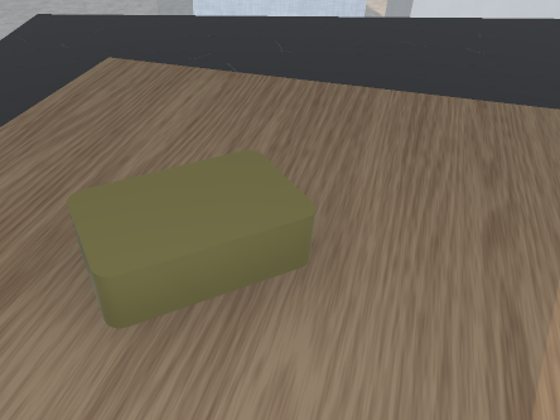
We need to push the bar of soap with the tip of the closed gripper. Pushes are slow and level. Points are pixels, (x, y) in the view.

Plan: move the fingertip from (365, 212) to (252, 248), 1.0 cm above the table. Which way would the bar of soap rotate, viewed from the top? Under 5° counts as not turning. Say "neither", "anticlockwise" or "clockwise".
clockwise
